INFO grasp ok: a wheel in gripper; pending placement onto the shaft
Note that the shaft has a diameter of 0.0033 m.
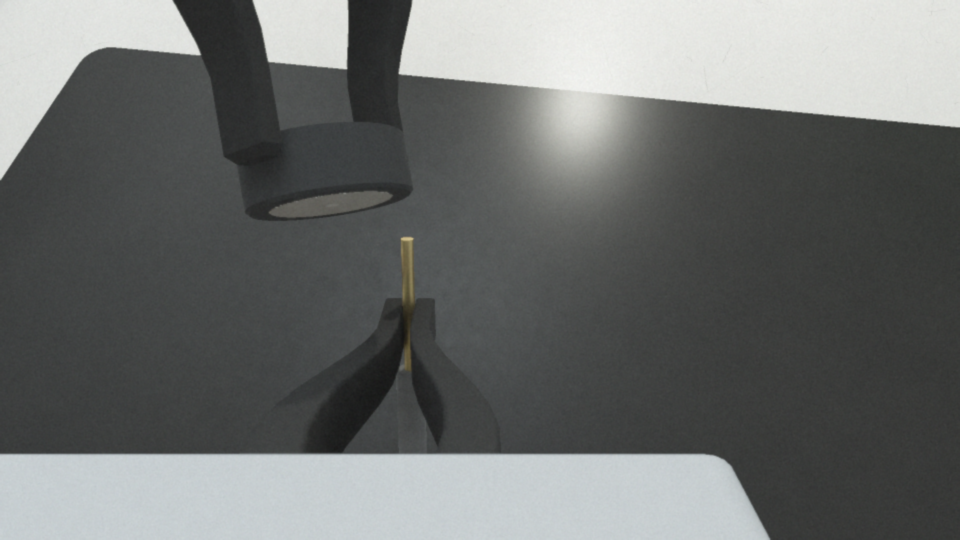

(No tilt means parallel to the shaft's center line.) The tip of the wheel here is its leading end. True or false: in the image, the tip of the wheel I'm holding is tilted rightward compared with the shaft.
True
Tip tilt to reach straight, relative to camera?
20° away from the camera.
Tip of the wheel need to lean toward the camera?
No
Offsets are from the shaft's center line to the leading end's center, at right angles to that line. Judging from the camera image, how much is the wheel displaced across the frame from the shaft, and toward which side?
18 mm toward the left
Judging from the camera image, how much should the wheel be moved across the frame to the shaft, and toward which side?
18 mm toward the right
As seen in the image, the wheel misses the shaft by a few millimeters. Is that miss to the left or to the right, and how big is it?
To the left, 18 mm
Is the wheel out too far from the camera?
No
